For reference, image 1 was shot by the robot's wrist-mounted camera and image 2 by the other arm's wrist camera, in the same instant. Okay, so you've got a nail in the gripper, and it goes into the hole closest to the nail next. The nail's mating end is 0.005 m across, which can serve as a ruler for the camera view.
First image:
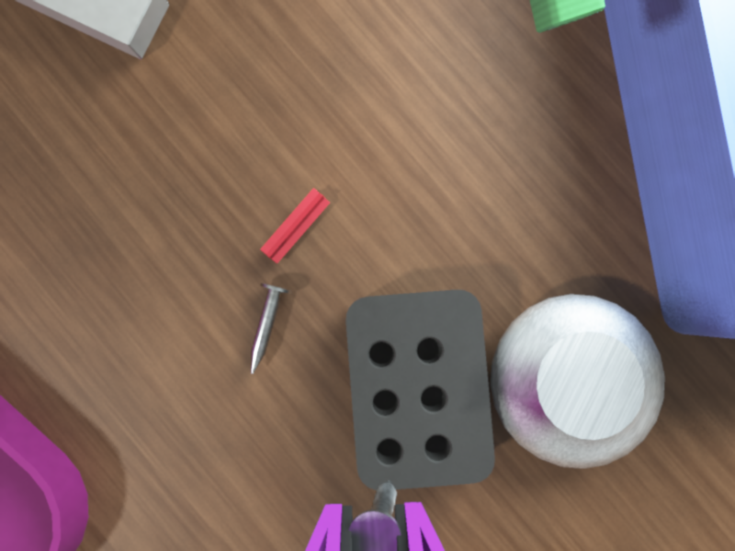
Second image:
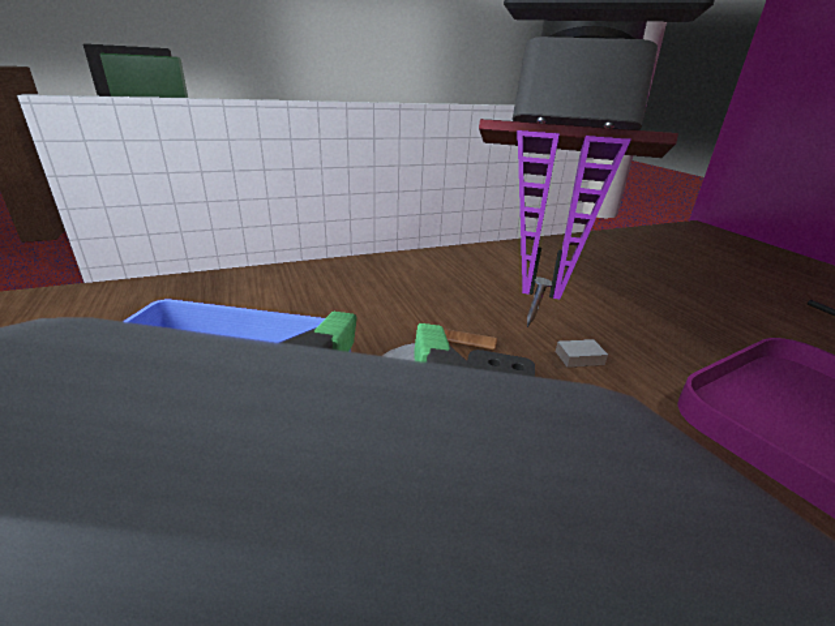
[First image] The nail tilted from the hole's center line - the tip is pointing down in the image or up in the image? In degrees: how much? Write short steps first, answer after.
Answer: Tip at x=389, y=481
30 mm back along its center line: x=374, y=537
If it were straight, that would be at x=394, y=527
The difference has a component of 10.4 px down in the image
At about 4.99 px/mm, that's 10.4 / 4.99 = 2.1 mm
Its rear end leans asin(2.1 / 30) = 4° that way, so its tip points up in the image
Final answer: up, 4°
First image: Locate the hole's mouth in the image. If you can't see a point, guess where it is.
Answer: x=389, y=452
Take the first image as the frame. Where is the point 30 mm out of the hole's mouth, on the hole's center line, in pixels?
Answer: x=393, y=482
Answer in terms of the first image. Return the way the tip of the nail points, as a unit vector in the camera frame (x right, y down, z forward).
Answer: [0.14, -0.02, 0.99]
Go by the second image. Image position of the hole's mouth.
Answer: x=518, y=366
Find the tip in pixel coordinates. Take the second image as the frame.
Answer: x=527, y=326
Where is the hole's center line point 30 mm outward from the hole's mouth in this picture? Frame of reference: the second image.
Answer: x=525, y=325
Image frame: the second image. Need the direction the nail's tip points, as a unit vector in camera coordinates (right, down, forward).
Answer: [-0.19, 0.87, 0.45]
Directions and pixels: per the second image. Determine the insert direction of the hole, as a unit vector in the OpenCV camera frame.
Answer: [-0.04, 0.87, 0.48]
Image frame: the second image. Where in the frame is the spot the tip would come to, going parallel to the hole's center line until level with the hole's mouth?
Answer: x=519, y=366
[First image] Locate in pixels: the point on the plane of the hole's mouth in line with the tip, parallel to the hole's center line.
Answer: x=385, y=452
